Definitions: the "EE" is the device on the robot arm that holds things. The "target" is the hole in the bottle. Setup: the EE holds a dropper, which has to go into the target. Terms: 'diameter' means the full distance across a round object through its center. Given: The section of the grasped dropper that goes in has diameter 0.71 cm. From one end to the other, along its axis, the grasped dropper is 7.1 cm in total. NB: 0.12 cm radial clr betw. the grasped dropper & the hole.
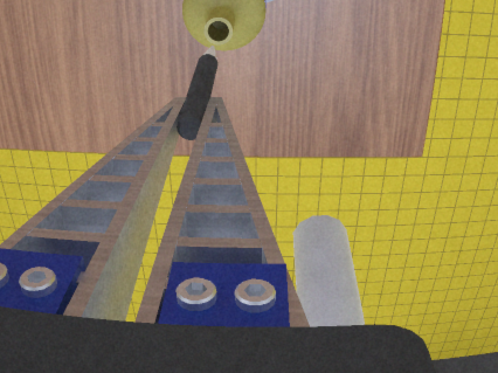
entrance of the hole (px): (218, 31)
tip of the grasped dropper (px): (212, 47)
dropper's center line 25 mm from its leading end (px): (206, 70)
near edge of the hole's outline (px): (221, 21)
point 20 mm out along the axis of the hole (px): (214, 46)
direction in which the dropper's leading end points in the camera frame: [0.01, -0.41, 0.91]
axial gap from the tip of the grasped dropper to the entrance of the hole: 2.2 cm
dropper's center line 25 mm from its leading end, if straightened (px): (206, 70)
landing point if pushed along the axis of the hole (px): (217, 30)
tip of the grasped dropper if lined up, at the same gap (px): (213, 47)
